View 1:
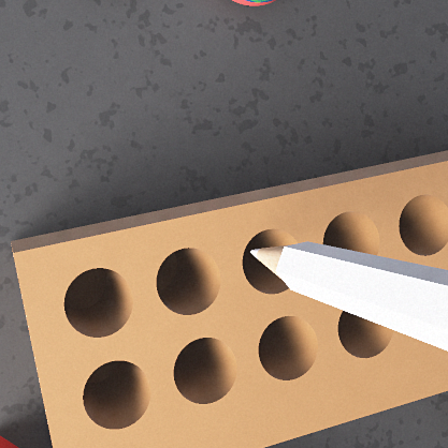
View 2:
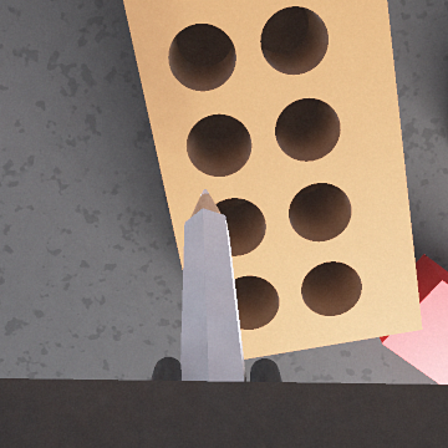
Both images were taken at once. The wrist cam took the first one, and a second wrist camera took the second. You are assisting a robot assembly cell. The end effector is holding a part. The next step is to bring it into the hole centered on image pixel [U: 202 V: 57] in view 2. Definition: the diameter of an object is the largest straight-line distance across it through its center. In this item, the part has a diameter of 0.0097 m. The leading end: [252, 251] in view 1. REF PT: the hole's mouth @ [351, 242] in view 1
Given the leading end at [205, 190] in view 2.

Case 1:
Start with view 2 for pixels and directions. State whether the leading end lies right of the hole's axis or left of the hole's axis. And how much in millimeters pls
0 mm
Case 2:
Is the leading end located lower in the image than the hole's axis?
yes
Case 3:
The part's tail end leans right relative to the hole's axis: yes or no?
yes
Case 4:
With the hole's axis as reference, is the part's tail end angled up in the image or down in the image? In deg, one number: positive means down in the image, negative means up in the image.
1
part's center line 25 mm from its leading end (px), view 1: [308, 268]
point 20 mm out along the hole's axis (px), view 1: [406, 249]
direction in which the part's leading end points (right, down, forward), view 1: [-0.19, -0.05, 0.98]
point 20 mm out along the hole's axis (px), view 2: [200, 73]
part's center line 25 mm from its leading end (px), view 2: [207, 236]
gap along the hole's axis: 8 mm
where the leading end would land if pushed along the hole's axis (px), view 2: [205, 180]
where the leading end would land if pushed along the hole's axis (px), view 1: [239, 249]
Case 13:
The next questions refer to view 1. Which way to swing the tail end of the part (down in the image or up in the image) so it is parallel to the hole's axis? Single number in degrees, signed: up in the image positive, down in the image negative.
2
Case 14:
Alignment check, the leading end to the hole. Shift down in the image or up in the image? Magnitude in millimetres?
6 mm up
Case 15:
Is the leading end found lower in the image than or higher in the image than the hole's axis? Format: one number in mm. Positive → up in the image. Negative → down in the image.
-6
